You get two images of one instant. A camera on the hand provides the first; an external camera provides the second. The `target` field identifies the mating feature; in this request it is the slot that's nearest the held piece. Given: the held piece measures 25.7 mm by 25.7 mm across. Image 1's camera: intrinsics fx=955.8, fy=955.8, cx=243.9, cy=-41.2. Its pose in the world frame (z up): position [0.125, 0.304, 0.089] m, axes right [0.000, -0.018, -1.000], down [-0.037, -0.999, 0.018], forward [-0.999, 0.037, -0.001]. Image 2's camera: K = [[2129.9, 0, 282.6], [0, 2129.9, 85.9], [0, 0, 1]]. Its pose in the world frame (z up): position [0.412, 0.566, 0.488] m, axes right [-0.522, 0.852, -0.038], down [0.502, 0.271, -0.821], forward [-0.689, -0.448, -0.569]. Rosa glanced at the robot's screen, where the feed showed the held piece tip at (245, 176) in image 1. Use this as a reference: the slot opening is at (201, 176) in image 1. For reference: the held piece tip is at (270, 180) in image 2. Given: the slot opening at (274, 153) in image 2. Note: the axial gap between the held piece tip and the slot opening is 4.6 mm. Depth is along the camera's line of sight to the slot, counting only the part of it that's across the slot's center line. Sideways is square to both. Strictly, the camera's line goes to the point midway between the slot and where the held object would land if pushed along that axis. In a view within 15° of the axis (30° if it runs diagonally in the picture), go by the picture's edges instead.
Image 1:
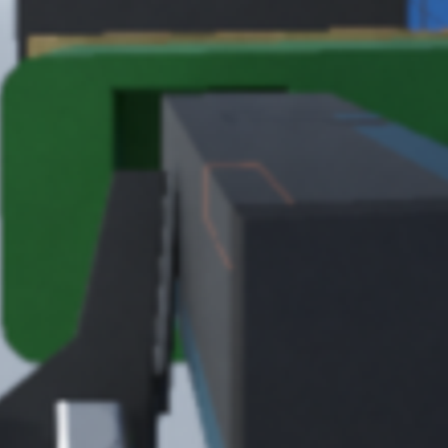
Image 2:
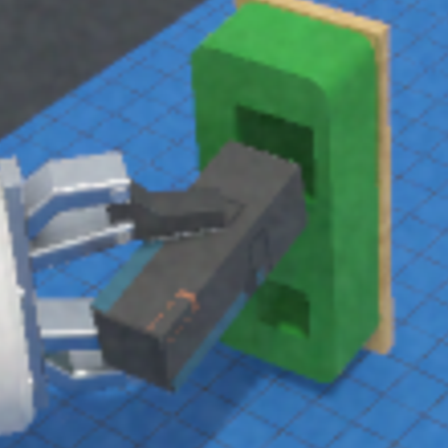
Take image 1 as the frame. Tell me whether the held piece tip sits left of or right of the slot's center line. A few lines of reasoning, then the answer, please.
Tip at (245, 176), slot at (201, 176)
Gap along the axis ≈ 4.6 mm
Pushed straight in, it lands at (245, 170)
Its miss has a component of 43.5 px right
Scale that way ≈ 6.22 px/mm
Offset = 43.5 / 6.22 = 7.0 mm
=> right
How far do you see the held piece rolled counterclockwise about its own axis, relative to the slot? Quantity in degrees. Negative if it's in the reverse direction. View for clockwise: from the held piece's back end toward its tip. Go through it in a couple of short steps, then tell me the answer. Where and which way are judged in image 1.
Across its tip, its midline runs from (168, 178) to (320, 173)
Matched to the slot, that would run from (168, 179) to (320, 172)
So it's rolled about 1° clockwise
=> -1
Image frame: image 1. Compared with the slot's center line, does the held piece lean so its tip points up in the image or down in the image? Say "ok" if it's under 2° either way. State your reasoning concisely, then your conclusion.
Tip at (245, 176)
50 mm back along its center line: (318, 269)
If it were straight, that would be at (246, 267)
The difference has a component of 3.1 px down in the image
At about 9.73 px/mm, that's 3.1 / 9.73 = 0.3 mm
Its back end leans asin(0.3 / 50) = 0° that way
=> ok
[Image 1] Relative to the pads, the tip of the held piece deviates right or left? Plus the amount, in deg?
9° left
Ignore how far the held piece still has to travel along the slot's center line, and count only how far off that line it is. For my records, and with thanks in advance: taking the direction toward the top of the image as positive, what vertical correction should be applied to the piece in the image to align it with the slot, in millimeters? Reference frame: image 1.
-1.0 mm
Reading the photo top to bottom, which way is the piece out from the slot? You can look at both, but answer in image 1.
Toward the top
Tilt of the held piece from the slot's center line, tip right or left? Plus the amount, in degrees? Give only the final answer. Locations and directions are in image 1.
9° left
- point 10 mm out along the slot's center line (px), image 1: (199, 189)
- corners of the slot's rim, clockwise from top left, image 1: (110, 88), (290, 85), (293, 266), (113, 269)
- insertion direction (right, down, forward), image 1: [0.00, 0.04, 1.00]
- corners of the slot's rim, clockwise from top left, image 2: (233, 102), (313, 128), (316, 204), (237, 177)
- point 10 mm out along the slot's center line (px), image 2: (257, 170)
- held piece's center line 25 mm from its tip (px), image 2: (227, 233)
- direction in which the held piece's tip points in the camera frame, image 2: [0.52, -0.62, 0.59]
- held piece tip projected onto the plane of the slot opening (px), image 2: (278, 172)
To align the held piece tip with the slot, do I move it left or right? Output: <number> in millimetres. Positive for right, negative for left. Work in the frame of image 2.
-4.9
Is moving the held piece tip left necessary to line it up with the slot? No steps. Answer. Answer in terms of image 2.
yes
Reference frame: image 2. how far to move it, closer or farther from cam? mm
closer, 5.1 mm
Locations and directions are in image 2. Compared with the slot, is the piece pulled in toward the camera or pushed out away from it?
Pushed out
